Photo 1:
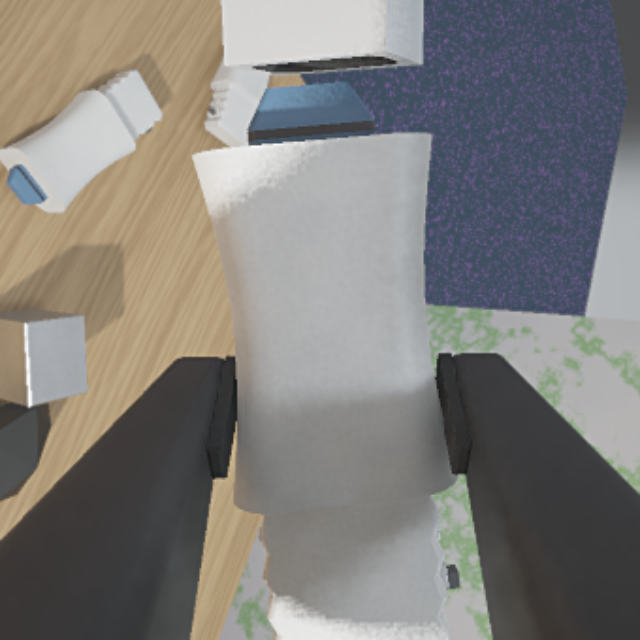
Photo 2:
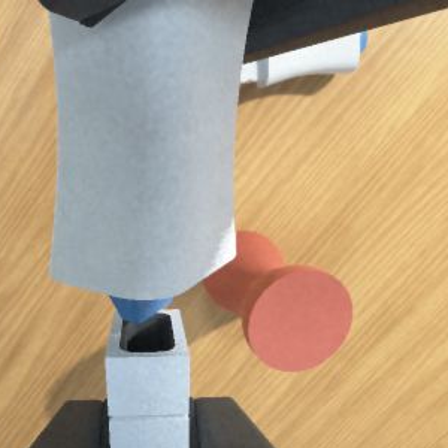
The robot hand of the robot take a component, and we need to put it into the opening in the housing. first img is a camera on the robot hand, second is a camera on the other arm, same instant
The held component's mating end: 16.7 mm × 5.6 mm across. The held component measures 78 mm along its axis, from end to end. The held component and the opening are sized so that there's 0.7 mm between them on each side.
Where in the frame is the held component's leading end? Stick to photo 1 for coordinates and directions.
[307, 88]
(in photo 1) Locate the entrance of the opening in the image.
[323, 65]
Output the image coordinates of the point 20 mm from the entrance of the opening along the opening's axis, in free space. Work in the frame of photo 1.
[326, 220]
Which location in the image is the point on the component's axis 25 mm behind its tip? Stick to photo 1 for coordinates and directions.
[325, 276]
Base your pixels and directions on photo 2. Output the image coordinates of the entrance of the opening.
[147, 330]
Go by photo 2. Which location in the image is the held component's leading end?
[147, 309]
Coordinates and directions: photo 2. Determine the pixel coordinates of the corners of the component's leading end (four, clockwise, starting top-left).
[119, 318], [153, 296], [172, 301], [139, 324]
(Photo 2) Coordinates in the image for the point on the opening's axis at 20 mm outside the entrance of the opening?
[143, 199]
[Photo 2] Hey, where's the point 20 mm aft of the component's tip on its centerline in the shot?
[150, 181]
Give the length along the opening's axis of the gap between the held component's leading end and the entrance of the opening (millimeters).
2.7
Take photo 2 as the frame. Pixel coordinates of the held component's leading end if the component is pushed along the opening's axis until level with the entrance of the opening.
[147, 325]
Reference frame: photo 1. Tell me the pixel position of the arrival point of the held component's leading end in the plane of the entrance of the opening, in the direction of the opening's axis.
[306, 66]
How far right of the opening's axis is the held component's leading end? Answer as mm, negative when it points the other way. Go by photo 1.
-2.2
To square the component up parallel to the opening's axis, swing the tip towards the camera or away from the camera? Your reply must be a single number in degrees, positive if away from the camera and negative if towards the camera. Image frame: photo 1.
-6
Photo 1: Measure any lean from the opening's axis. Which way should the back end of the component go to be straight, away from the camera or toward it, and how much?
Away from the camera, 6 degrees.
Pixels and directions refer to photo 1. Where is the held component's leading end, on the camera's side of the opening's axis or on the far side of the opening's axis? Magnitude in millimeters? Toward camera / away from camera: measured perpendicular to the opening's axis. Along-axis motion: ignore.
1.2 mm to the far side
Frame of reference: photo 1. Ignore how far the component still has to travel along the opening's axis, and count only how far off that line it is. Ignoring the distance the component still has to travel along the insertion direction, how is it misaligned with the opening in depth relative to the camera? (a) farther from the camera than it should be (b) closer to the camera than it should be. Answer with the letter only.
a
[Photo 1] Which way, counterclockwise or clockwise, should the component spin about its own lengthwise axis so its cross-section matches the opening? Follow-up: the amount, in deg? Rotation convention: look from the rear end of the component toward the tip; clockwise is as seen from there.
30 deg counterclockwise
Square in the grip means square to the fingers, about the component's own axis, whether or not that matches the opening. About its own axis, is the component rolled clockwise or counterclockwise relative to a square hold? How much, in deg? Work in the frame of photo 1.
2 deg clockwise
